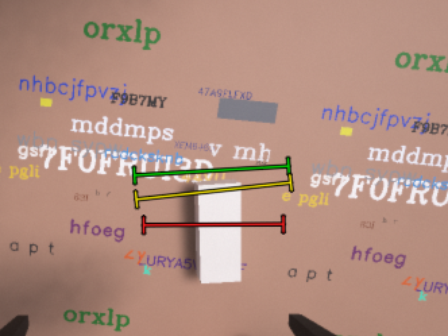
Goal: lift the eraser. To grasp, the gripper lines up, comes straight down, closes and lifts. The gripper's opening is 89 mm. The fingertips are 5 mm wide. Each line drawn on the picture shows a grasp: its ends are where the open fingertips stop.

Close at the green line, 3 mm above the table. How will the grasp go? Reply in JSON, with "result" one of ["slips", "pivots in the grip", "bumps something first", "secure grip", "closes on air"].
{"result": "closes on air"}
